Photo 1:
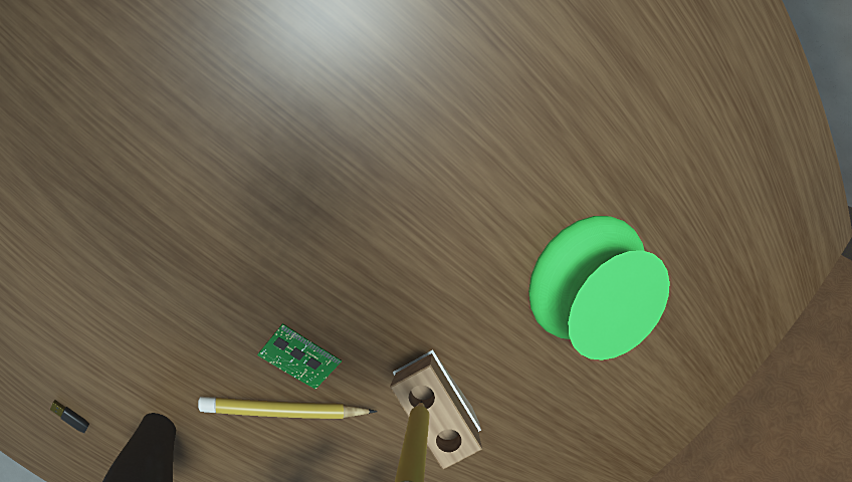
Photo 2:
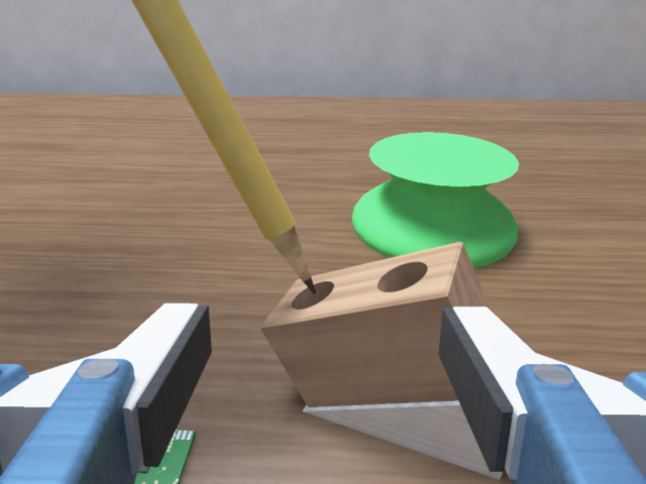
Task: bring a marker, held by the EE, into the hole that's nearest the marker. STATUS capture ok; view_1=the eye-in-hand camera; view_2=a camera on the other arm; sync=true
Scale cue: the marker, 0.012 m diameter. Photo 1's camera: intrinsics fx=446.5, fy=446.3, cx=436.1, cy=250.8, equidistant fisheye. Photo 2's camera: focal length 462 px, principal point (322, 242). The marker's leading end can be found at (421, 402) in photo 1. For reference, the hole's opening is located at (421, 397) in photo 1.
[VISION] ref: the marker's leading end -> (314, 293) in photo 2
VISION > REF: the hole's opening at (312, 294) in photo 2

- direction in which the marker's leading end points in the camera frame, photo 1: [0.01, 0.03, 1.00]
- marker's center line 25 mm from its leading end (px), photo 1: (419, 414)
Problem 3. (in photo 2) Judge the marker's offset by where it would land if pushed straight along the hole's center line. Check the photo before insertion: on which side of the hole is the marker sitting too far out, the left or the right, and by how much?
The right, 1 mm
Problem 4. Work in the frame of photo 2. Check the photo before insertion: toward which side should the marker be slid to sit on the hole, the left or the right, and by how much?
The left, 1 mm
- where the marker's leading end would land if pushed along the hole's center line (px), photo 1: (421, 401)
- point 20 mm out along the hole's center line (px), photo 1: (420, 406)
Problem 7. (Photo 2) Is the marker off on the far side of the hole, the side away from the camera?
No
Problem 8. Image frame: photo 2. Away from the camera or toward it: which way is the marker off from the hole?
toward
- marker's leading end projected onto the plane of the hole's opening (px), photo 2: (316, 296)
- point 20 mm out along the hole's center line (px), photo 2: (287, 249)
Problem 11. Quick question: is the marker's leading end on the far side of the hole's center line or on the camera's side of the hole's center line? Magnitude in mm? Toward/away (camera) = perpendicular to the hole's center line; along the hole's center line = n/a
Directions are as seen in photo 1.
3 mm to the far side
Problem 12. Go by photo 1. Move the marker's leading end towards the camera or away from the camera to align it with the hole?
towards
